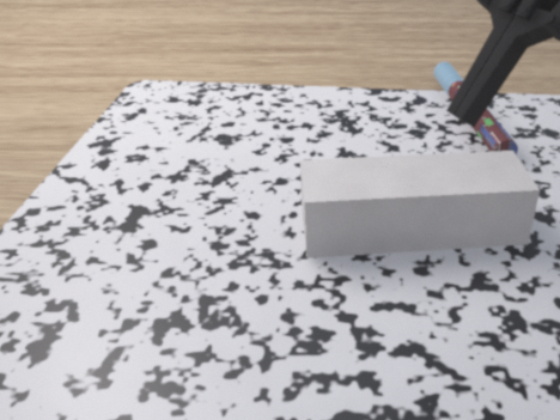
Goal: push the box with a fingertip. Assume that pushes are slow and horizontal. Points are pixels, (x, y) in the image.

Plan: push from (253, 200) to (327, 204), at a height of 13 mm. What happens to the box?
It slides along with almost no turn.
